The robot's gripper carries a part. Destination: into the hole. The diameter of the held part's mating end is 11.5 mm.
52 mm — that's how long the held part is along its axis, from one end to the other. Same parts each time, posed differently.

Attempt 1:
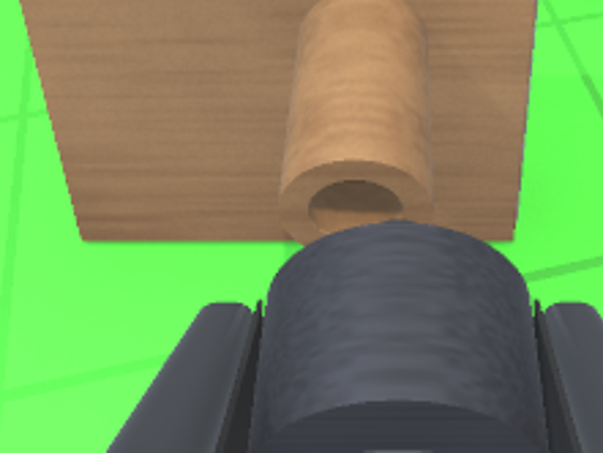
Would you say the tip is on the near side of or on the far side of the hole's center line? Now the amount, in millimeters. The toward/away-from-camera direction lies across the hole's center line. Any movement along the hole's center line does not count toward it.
near side, 1 mm
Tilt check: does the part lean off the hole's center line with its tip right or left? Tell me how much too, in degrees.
0 deg
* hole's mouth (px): (355, 211)

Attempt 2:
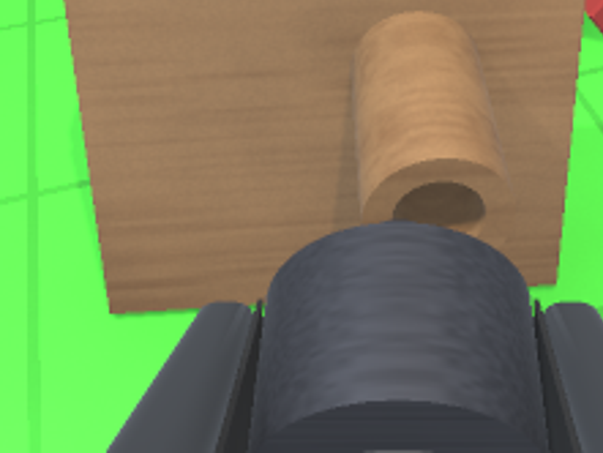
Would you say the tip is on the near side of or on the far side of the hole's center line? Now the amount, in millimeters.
near side, 1 mm
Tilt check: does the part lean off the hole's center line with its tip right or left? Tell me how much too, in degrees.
right, 6 deg
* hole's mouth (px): (439, 218)

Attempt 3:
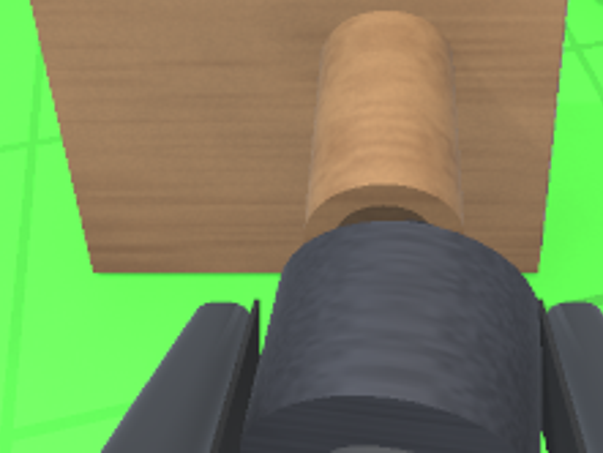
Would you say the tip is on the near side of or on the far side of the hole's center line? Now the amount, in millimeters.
0 mm
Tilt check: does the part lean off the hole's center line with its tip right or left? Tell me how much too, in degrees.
right, 7 deg
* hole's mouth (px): (384, 238)

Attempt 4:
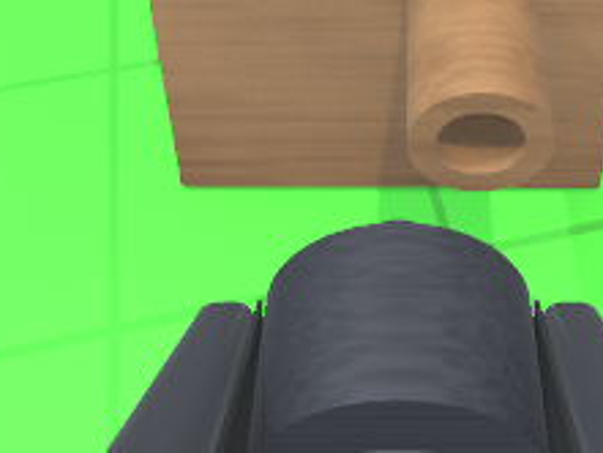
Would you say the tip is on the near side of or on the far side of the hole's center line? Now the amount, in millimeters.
far side, 1 mm
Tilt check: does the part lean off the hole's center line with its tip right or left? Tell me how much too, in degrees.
0 deg
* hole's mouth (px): (480, 144)

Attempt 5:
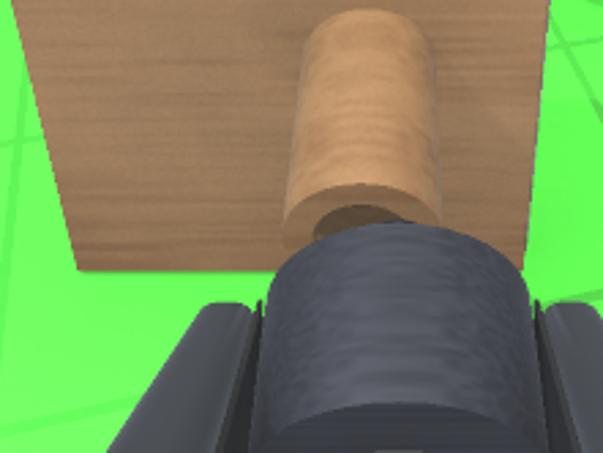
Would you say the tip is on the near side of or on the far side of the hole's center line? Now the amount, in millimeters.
0 mm
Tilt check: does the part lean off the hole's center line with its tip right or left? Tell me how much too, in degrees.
0 deg
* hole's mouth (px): (362, 238)

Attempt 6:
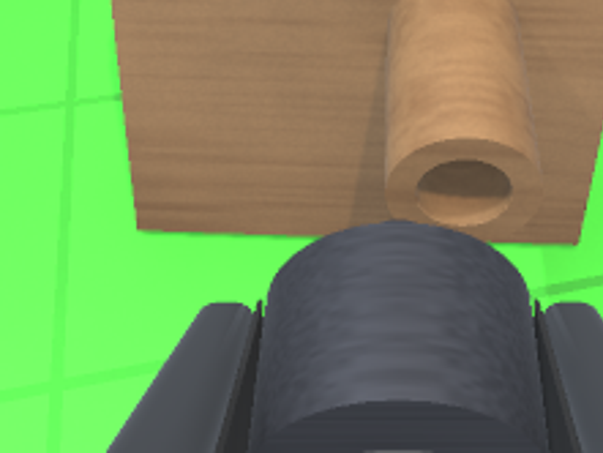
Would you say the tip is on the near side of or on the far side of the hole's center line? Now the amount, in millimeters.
far side, 3 mm
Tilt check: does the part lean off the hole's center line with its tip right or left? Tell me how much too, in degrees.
0 deg
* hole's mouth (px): (464, 193)

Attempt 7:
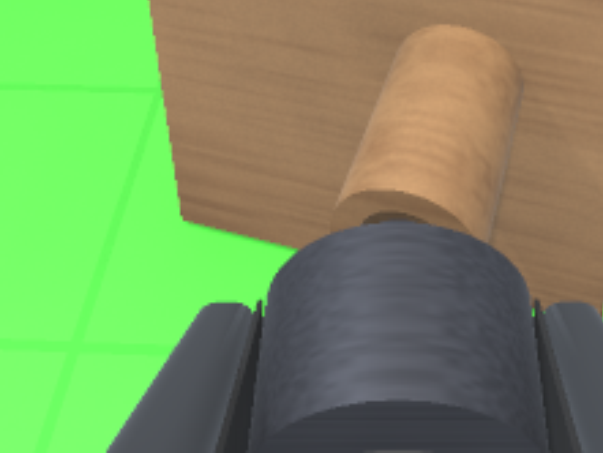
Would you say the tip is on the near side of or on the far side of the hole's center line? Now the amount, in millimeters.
near side, 2 mm
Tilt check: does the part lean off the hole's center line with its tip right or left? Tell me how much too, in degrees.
left, 15 deg
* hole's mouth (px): (404, 246)
